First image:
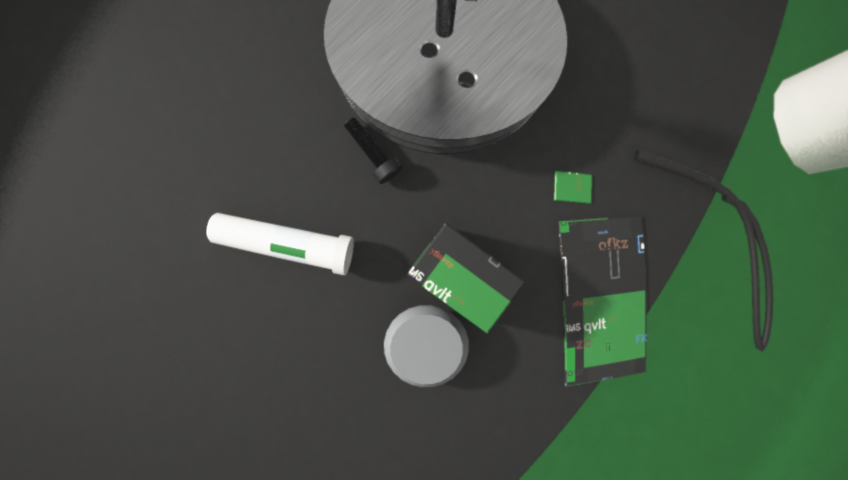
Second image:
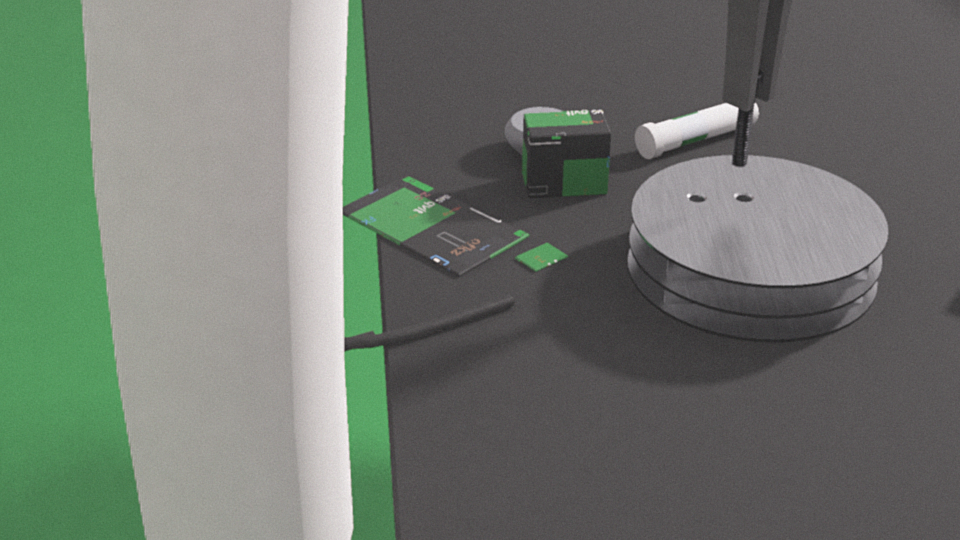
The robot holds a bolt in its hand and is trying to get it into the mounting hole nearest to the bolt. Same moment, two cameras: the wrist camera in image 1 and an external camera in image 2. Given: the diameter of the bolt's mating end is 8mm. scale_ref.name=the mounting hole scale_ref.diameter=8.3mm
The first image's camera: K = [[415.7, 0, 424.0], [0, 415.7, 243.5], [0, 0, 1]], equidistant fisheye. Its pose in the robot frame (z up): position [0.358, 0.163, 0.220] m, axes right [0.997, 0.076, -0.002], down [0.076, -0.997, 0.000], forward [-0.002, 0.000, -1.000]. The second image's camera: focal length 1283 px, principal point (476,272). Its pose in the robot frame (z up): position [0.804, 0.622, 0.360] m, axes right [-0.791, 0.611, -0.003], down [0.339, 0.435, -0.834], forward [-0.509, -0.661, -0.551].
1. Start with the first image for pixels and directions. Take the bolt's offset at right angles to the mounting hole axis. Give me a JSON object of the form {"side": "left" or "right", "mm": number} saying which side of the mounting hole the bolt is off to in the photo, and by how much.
{"side": "right", "mm": 6.3}

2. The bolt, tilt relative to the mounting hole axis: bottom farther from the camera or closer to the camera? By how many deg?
0°

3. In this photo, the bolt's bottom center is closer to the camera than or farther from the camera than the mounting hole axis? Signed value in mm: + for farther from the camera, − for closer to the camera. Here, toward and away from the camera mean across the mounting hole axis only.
-0.8
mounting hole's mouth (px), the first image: (429,49)
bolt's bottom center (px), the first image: (444,30)
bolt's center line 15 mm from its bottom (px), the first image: (445,13)
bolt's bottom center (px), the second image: (739,164)
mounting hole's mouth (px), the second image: (744,197)
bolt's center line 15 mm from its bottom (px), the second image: (742,137)
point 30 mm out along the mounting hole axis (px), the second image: (750,144)
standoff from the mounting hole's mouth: 20.9 mm
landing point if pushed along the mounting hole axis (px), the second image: (734,200)
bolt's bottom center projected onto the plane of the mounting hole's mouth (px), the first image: (442,51)
